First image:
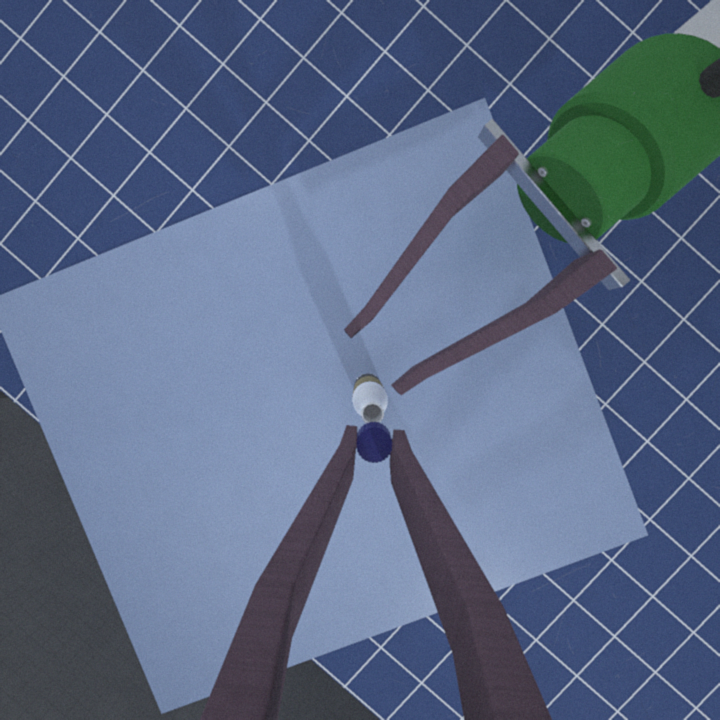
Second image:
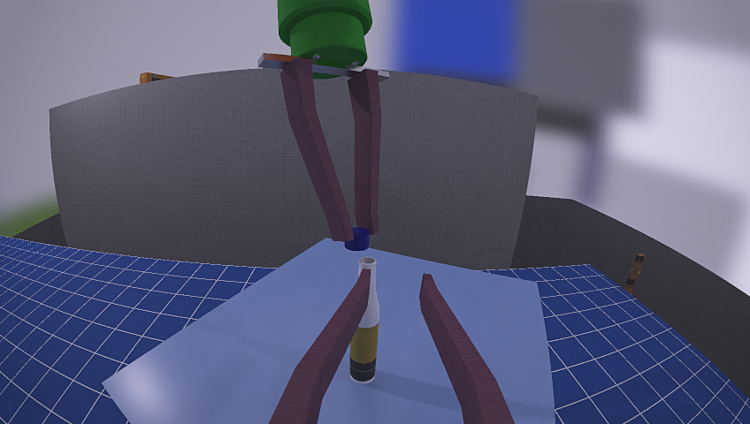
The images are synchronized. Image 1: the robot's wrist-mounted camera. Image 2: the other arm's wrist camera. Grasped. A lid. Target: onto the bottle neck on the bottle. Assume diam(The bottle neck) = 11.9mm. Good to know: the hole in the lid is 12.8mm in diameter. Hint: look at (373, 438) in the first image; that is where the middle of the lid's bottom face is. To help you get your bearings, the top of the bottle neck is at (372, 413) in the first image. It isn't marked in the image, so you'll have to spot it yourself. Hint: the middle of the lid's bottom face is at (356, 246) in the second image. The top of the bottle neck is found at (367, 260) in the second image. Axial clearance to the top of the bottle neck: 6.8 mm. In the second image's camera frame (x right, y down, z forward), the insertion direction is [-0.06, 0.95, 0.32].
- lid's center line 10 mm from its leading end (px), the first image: (374, 444)
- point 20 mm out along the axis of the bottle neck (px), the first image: (373, 421)
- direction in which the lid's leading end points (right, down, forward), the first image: [0.03, -0.07, 1.00]
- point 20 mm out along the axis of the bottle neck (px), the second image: (369, 233)
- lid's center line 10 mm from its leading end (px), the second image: (357, 233)
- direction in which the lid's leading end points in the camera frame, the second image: [-0.05, 0.96, 0.28]
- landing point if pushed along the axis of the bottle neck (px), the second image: (356, 255)
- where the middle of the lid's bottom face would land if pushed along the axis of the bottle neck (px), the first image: (373, 435)
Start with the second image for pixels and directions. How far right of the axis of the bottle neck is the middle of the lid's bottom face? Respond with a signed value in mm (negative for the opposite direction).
-8.2
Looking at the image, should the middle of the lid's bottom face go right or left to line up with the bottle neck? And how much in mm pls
8.2 mm right
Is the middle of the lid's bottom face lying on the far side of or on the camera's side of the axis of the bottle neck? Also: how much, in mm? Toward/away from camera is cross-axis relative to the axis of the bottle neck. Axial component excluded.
7.7 mm to the far side
